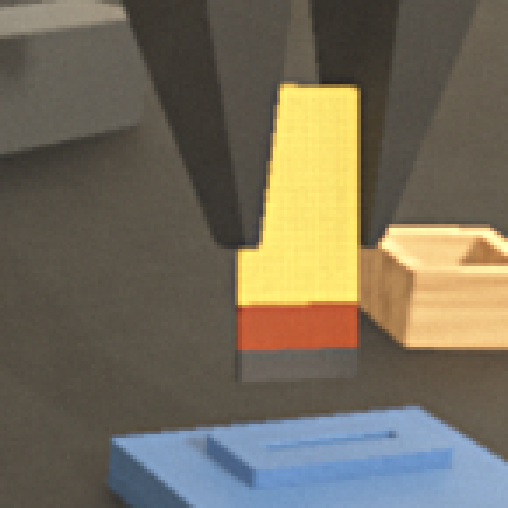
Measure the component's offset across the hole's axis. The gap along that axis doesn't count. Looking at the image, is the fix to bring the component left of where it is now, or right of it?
The fix is to bring it right.
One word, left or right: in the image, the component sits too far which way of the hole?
left
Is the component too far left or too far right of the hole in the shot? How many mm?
Left, 5 mm
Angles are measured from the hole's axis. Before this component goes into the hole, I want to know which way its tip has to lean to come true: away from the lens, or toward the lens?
Away from the lens
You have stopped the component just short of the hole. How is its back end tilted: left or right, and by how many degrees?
Left, 7°
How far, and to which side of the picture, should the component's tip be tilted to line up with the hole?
7° to the left
